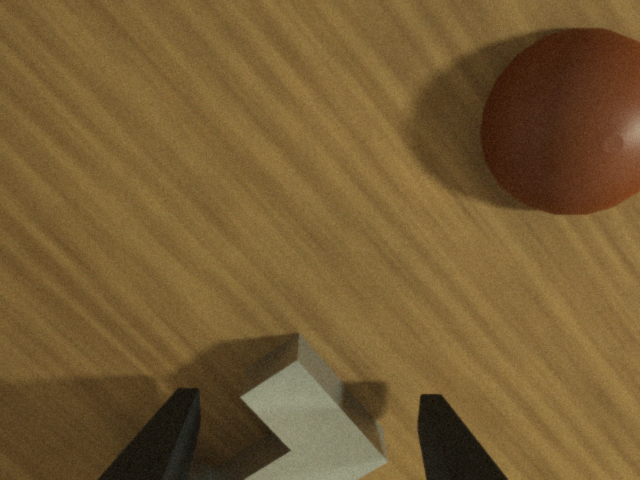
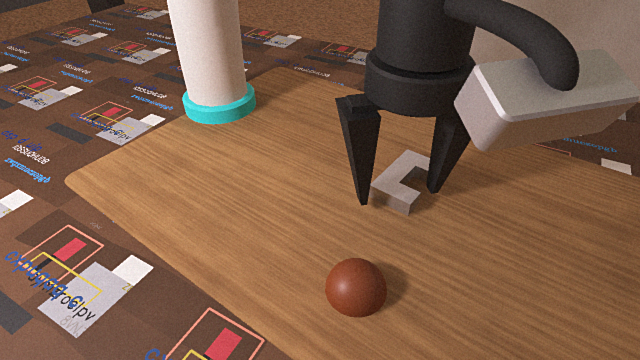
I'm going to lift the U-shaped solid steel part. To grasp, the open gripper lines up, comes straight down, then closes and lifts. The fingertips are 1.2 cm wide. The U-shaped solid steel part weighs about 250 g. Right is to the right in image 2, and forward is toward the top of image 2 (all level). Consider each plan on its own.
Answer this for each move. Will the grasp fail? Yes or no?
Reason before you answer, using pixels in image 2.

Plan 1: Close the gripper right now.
Open fingertips: (364, 201) and (428, 190)
Their height above the table: 0.8 cm
Way in: clear.
The fingers overlap it by 0.6 cm from their tips.
Width at the pads: 3.5 cm
Once gripped, the pads press on it head-on.
Weight: about 250 g
Center of mass: (404, 178), 2.8 cm horizontally from the middle of where it's gripped
The pads can hold that.
Answer: No

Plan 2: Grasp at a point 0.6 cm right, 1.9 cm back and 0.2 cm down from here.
Open fingertips: (374, 217) and (440, 206)
Their height above the table: 0.6 cm
Way in: clear.
The fingers overlap it by 0.8 cm from their tips.
They meet a corner or a slope.
That's too steep for friction to hold.
Answer: Yes

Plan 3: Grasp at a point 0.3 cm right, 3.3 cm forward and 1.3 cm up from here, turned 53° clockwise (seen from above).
Open fingertips: (369, 150) and (425, 175)
Their height above the table: 2.1 cm
Way in: clear.
Between the pads: nothing. They close 0.7 cm short of it.
Answer: Yes

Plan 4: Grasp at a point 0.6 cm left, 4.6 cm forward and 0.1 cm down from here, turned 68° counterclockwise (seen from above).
Open fingertips: (382, 185) and (384, 147)
Their height above the table: 0.8 cm
Way in: a finger hits the U-shaped solid steel part at (388, 183).
Answer: Yes

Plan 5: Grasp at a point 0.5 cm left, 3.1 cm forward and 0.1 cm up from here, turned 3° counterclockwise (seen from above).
Open fingertips: (356, 178) and (416, 167)
Their height above the table: 0.9 cm
Way in: a finger hits the U-shaped solid steel part at (418, 160).
Answer: Yes
